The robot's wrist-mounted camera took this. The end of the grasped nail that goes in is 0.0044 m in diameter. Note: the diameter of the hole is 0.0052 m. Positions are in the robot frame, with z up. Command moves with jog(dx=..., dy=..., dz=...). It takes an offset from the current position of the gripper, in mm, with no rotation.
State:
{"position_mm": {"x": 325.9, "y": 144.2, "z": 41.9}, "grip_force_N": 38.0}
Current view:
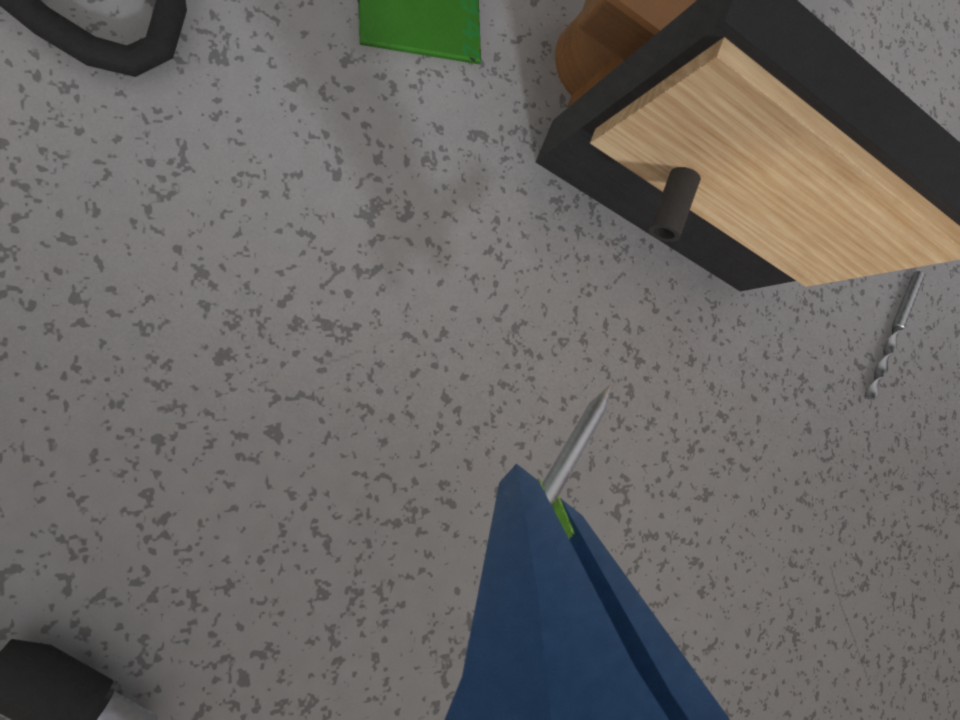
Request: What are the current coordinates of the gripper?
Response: {"x": 325.9, "y": 144.2, "z": 41.9}
